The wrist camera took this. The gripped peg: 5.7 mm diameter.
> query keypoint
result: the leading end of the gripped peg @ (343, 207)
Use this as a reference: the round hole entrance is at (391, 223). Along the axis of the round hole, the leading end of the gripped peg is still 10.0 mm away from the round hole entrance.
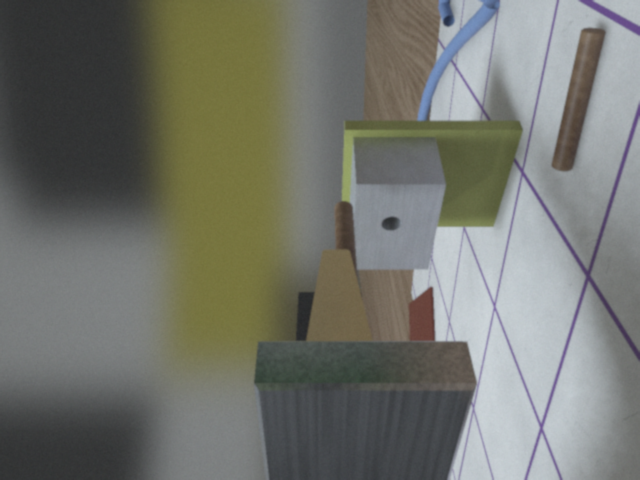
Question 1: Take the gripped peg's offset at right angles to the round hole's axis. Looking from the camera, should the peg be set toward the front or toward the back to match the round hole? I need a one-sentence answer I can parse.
It should be set toward the back.

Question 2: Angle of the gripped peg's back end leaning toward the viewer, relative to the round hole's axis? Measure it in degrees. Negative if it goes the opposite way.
6

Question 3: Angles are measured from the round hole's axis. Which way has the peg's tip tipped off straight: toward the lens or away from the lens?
Away from the lens, by 6°.

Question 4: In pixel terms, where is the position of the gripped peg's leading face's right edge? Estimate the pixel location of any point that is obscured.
(352, 206)

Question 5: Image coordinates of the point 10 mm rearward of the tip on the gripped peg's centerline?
(344, 228)

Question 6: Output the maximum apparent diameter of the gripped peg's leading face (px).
18

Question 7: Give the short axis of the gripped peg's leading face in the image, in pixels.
15

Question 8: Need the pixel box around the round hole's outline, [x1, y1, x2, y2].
[381, 216, 401, 230]

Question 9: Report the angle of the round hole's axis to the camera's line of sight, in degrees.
46

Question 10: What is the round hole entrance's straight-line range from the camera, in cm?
20.3 cm

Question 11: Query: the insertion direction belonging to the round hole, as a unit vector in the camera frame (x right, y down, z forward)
[0.00, -0.73, 0.68]

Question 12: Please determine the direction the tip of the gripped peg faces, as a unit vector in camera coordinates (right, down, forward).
[0.00, -0.65, 0.76]

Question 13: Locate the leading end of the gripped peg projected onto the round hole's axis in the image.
(393, 245)

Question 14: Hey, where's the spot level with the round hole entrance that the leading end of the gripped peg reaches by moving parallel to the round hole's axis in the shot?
(342, 185)
